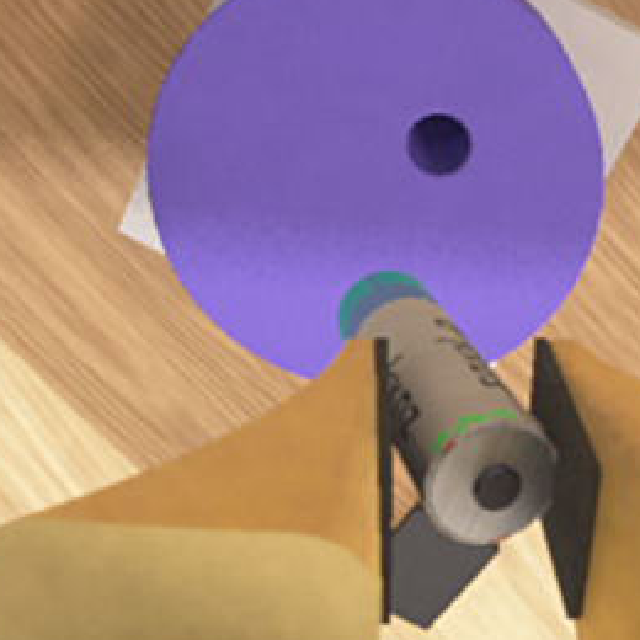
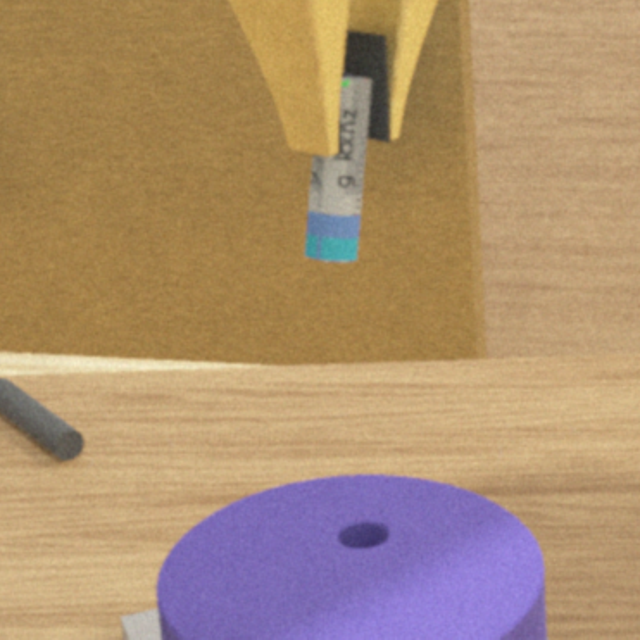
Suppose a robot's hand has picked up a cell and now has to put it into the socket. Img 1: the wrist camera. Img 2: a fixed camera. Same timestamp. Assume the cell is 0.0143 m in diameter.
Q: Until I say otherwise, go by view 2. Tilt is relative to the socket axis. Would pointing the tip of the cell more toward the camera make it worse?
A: Yes
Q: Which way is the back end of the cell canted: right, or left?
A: It's canted right.
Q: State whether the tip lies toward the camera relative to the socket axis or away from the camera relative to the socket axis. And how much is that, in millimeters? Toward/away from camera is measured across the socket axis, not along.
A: 3.7 mm toward
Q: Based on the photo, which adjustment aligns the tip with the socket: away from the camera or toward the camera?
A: Away
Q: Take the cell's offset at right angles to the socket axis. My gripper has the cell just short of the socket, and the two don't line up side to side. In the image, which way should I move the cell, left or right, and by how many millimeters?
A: Right, 3.3 mm
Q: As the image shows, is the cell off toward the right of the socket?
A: No
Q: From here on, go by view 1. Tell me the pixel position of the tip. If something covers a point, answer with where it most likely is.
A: [385, 316]
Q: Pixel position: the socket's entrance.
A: [438, 145]
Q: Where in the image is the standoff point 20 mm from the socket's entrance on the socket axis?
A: [435, 171]
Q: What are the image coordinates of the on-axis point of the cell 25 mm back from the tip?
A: [429, 385]
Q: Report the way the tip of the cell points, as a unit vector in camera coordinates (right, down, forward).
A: [-0.22, -0.19, 0.96]
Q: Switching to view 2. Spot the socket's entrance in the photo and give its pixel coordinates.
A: [362, 534]
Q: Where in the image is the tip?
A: [330, 258]
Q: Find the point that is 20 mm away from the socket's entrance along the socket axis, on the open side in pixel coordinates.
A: [358, 472]
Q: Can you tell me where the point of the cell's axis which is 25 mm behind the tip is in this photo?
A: [338, 167]
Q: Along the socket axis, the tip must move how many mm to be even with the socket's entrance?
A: 88.5 mm
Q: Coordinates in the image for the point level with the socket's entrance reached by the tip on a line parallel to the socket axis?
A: [351, 541]
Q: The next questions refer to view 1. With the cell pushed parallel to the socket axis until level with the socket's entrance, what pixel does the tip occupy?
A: [416, 147]
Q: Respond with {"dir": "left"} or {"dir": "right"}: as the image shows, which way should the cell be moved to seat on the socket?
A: {"dir": "right"}
